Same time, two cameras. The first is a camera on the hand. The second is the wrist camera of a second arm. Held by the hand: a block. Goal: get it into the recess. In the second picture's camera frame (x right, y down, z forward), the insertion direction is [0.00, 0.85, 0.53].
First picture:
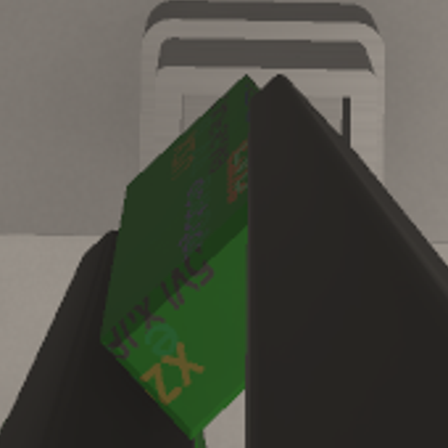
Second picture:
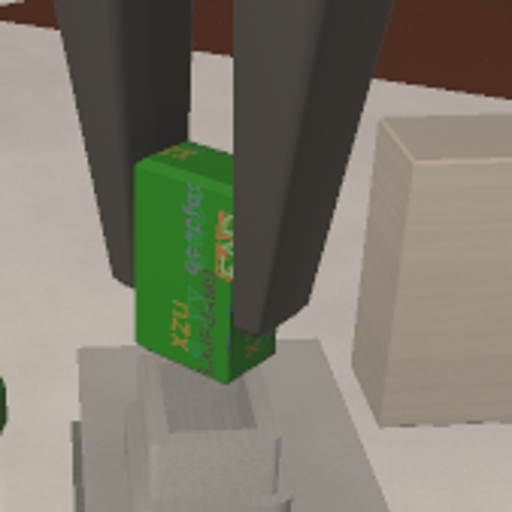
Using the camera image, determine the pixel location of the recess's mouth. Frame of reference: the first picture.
[265, 152]
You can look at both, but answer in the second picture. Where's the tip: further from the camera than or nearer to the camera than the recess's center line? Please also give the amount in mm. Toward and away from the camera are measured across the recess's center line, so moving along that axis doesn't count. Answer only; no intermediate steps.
4.4 mm further
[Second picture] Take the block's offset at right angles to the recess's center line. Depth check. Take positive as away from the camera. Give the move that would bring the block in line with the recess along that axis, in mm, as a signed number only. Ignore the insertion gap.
-4.4
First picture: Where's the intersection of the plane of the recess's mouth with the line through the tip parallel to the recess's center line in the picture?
[222, 148]
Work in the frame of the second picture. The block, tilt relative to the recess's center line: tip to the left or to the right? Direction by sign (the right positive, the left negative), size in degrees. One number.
0
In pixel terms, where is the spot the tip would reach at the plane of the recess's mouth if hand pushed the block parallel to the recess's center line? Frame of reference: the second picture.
[203, 377]
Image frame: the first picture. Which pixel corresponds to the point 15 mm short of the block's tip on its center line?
[222, 241]
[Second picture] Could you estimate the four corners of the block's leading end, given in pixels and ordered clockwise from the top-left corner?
[145, 349], [184, 326], [264, 360], [226, 385]
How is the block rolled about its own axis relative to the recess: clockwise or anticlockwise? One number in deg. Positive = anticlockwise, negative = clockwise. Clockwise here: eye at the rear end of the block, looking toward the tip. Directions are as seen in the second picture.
44
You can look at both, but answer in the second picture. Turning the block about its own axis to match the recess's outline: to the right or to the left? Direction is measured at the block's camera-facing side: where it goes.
Left
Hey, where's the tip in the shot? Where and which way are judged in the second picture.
[204, 354]
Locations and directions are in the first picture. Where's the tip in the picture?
[222, 163]
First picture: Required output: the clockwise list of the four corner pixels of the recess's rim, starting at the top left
[181, 93], [350, 96], [348, 211], [179, 207]
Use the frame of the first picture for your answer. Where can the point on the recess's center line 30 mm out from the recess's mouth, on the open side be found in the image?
[280, 323]
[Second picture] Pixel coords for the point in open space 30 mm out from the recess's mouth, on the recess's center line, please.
[212, 182]
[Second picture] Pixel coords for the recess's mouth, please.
[205, 394]
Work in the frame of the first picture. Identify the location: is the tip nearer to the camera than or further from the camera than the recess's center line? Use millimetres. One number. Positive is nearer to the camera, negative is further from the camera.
0.6
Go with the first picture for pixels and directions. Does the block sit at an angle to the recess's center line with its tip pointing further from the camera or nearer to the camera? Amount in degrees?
0 deg
